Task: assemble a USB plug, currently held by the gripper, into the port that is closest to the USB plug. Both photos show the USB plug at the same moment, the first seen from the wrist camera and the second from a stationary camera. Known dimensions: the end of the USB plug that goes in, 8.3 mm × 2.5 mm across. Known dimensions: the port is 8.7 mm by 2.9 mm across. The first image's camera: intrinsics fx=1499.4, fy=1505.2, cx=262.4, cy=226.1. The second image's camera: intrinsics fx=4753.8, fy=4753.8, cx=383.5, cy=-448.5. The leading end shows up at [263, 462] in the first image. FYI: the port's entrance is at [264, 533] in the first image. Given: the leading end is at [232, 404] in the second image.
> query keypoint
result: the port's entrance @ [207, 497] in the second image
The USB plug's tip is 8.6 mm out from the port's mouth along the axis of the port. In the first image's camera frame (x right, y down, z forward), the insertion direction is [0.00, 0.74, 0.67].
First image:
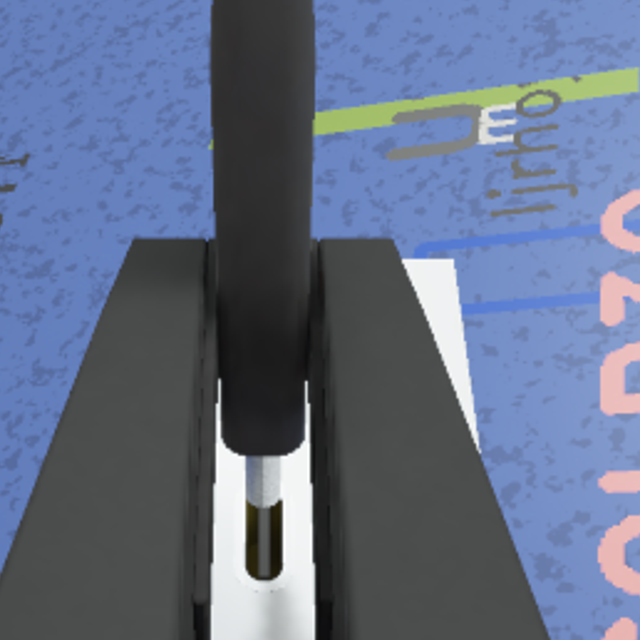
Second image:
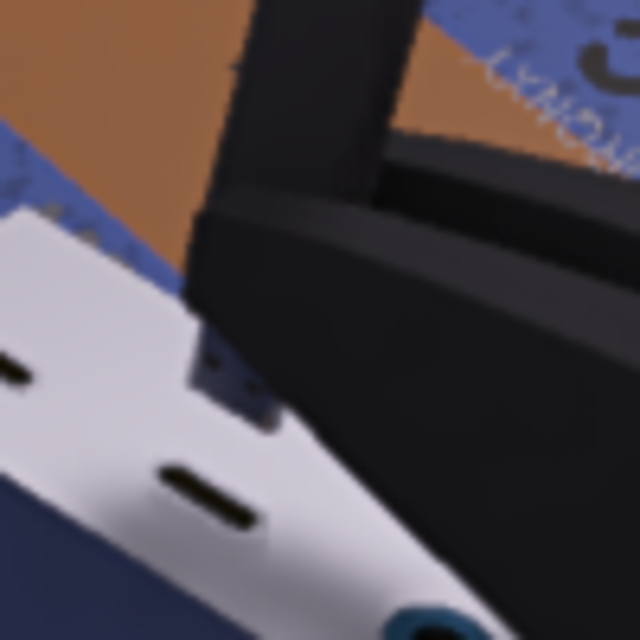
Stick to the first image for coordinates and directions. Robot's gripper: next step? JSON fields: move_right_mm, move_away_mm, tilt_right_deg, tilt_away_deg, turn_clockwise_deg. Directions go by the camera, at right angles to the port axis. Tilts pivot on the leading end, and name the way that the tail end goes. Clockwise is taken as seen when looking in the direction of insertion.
{"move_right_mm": 0.1, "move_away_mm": 0.1, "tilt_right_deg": 0, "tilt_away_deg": 0, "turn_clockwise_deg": 0}

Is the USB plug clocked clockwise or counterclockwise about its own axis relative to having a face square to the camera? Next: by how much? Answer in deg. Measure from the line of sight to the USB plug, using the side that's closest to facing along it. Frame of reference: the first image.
0.0°
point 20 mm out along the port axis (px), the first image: [264, 351]
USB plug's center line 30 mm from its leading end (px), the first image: [262, 134]
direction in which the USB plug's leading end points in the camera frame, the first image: [0.00, 0.74, 0.67]
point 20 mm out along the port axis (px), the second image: [266, 274]
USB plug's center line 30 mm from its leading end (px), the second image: [324, 58]
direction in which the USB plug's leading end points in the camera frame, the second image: [-0.22, 0.87, 0.44]
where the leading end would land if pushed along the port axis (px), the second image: [207, 498]
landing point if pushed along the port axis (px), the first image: [263, 535]

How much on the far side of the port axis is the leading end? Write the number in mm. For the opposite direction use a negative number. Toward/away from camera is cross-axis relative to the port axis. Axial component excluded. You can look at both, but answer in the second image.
-0.1

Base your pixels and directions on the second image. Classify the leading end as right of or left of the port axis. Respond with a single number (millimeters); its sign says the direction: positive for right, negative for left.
0.1
